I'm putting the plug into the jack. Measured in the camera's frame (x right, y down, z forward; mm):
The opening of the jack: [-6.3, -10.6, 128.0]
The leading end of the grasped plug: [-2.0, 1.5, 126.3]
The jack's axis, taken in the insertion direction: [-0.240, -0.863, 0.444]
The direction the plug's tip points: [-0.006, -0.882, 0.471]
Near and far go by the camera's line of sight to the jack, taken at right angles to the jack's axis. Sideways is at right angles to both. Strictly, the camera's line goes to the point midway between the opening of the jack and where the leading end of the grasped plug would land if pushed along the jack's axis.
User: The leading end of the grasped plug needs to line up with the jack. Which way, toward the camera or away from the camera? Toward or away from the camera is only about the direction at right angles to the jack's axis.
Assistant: Toward
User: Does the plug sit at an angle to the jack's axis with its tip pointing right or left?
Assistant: Right
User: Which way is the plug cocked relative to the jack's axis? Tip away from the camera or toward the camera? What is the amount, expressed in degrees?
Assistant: Away, 2.3°
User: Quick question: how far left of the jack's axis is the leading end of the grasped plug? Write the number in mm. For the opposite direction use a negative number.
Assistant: -1
